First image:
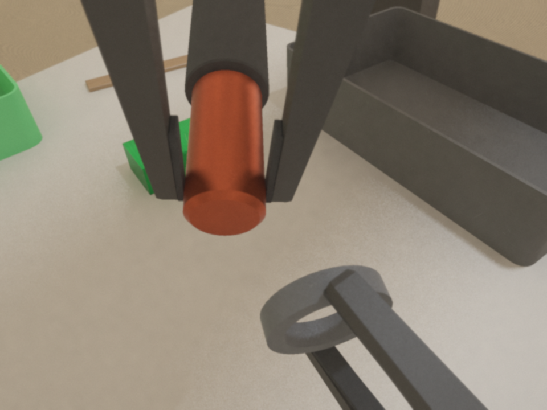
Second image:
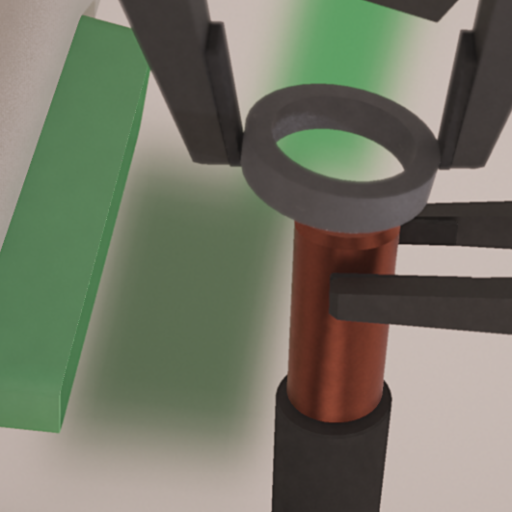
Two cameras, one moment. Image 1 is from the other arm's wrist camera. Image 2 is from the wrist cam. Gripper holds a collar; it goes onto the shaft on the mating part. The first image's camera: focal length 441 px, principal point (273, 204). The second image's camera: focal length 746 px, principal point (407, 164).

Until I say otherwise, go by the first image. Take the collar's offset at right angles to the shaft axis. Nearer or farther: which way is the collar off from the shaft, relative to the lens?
Farther
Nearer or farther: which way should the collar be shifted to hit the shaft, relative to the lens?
Nearer
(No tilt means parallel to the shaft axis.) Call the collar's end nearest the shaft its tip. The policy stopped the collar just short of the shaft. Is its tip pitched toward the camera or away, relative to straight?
Its tip is pitched away from the camera.
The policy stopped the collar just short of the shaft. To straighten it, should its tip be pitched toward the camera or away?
Its tip should be pitched toward the camera.
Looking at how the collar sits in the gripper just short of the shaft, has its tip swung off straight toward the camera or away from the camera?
Its tip has swung 5° away from the camera.
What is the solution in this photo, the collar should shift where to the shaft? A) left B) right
A
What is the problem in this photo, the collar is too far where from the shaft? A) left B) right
B
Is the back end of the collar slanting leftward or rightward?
It slants rightward.
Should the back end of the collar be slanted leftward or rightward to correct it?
It should be slanted leftward.
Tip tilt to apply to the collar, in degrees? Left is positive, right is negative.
-13°
